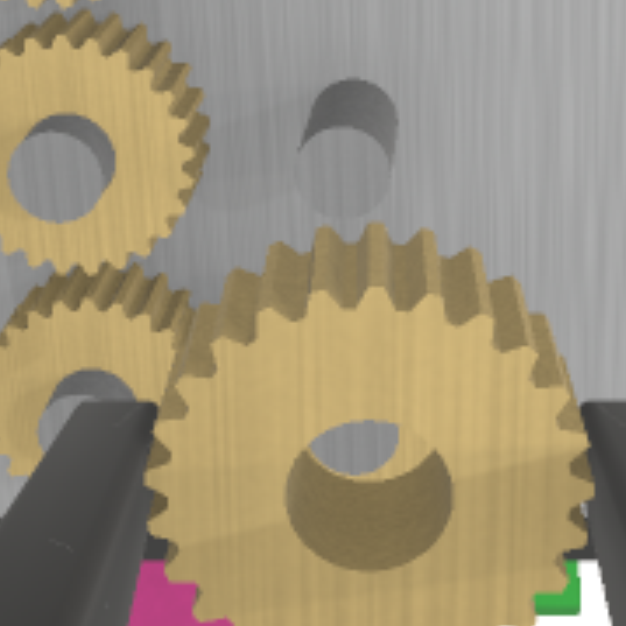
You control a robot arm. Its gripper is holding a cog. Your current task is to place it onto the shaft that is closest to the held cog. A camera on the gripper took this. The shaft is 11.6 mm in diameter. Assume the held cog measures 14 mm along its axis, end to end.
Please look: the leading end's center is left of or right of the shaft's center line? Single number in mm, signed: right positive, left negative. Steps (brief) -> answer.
Leading end at [369, 413], shaft at [342, 173]
Gap along the axis ≈ 72.3 mm
Pushed straight on, it lands at [402, 139]
Its miss has a component of 53.5 px right
Scale that way ≈ 8.44 px/mm
Offset = 53.5 / 8.44 = 6.3 mm
So: 6.3
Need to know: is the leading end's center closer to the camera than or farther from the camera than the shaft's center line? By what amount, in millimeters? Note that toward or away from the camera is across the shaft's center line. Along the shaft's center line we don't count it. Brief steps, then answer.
Leading end at [369, 413], shaft at [342, 173]
Gap along the axis ≈ 72.3 mm
Pushed straight on, it lands at [402, 139]
Its miss has a component of 44.0 px closer to the camera
Scale that way ≈ 8.04 px/mm
Offset = 44.0 / 8.04 = 5.5 mm
So: 5.5 mm closer
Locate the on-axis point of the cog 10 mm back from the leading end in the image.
[369, 471]
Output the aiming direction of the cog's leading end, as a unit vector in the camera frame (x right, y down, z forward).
[0.00, -0.33, 0.95]
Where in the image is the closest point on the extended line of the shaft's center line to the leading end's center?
[278, 460]
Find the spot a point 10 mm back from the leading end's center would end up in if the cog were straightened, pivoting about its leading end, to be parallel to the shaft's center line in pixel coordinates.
[361, 475]
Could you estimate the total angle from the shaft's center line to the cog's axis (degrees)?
4
